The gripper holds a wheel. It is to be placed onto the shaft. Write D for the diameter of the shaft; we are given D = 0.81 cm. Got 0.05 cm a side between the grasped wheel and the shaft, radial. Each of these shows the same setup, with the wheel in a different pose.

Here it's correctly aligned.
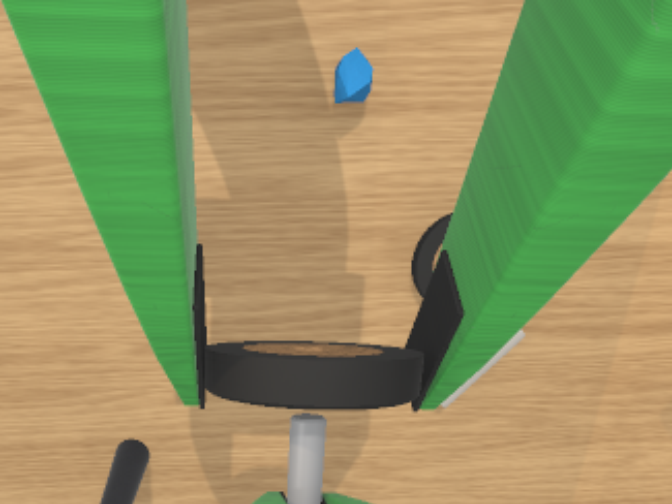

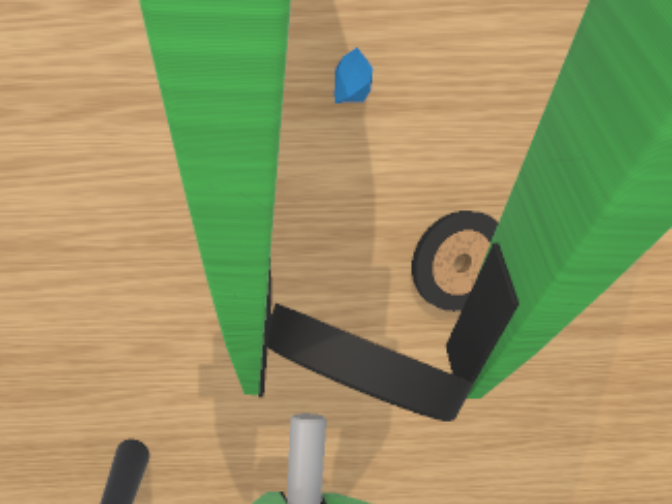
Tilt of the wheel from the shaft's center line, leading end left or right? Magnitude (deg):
19.5° left
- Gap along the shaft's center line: 7.7 mm

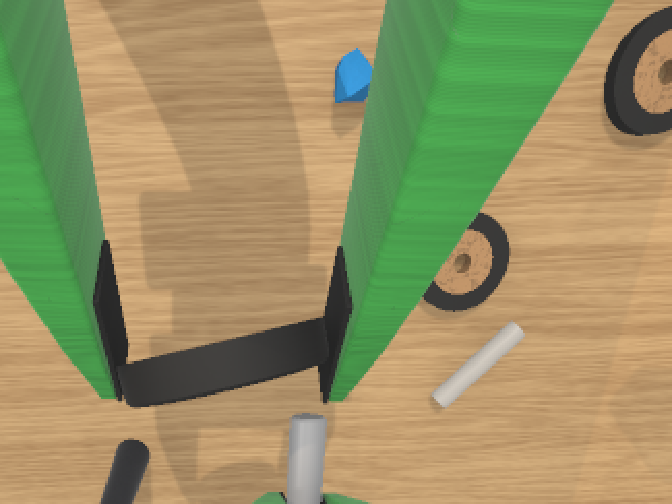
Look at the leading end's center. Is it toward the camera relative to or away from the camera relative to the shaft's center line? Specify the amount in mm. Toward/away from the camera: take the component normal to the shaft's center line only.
3.0 mm away
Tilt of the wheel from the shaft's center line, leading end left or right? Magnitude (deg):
14.3° right
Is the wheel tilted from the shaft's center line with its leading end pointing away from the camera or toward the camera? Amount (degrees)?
2.7° toward
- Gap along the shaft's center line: 6.8 mm

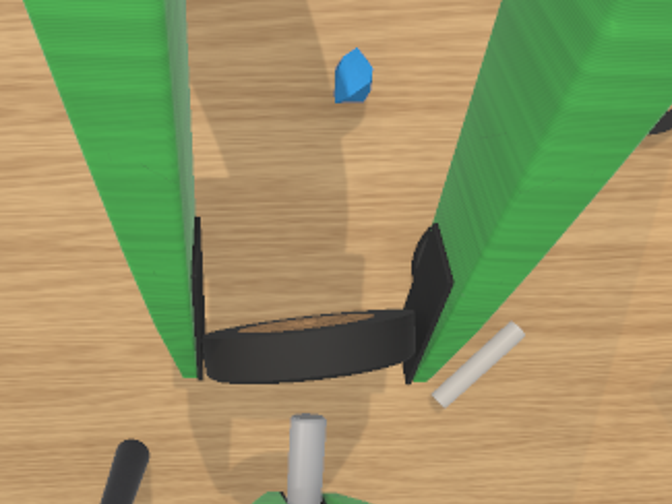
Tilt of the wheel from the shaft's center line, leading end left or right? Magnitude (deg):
7.9° right
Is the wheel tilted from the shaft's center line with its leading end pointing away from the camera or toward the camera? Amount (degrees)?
2.0° away
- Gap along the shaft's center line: 11.0 mm

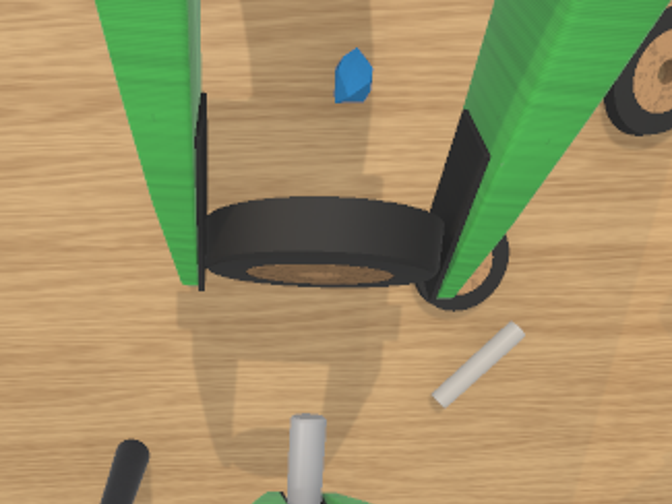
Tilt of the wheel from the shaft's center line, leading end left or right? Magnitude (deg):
0.7° left
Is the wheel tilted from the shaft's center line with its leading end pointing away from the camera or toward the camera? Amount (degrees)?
5.0° toward
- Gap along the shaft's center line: 29.6 mm
